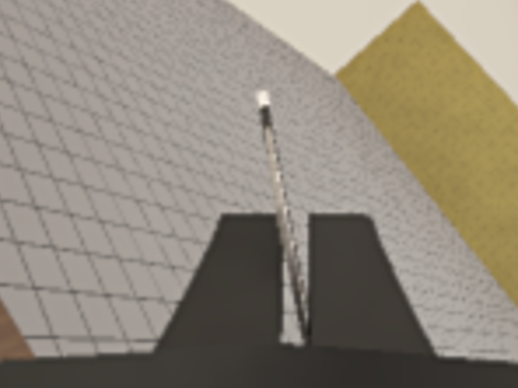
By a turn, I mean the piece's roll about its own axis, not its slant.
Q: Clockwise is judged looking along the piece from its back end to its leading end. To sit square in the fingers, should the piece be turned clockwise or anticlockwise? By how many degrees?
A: Clockwise, 10 degrees

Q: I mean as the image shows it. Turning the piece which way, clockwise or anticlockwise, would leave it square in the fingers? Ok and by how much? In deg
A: Clockwise, 10 degrees
